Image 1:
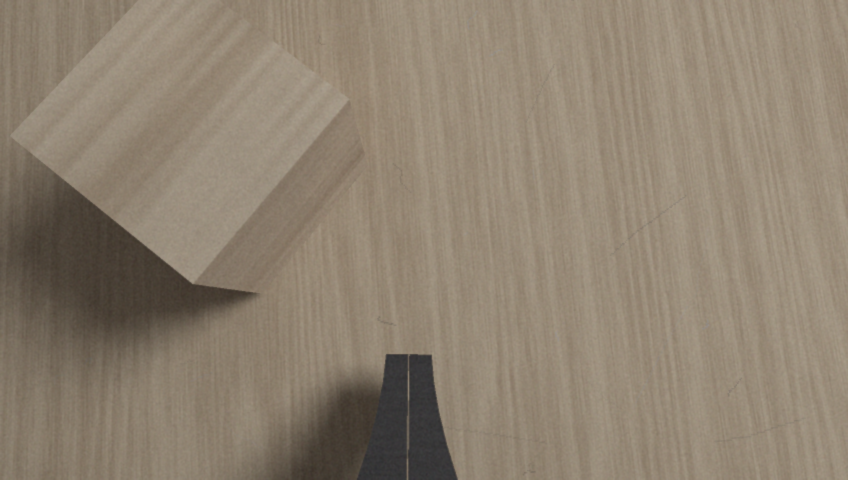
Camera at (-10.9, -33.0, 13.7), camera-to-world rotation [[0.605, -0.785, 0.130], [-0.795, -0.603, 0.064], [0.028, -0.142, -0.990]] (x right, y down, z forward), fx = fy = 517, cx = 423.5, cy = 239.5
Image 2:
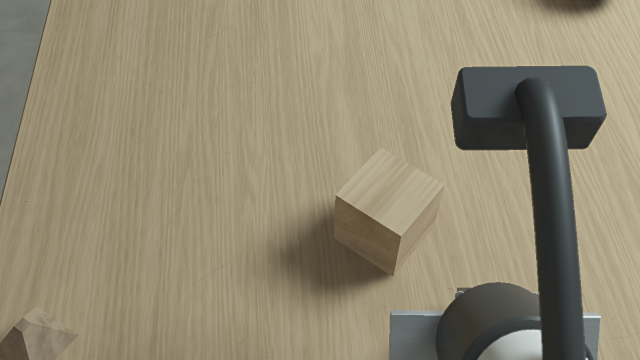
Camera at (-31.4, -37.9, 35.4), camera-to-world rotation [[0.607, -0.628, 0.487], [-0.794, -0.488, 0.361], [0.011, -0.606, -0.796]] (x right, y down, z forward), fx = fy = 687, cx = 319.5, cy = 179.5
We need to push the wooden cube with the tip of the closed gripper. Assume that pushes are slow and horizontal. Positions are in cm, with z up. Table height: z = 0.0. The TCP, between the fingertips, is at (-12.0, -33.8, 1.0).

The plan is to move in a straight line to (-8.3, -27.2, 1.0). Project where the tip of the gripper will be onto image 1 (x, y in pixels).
(292, 96)

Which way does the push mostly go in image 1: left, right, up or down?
up

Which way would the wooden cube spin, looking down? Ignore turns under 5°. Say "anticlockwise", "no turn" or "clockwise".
anticlockwise

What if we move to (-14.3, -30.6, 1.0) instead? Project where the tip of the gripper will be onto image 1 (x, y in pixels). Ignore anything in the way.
(242, 368)

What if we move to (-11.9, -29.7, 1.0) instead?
(278, 266)

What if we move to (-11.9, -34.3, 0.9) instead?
(429, 381)
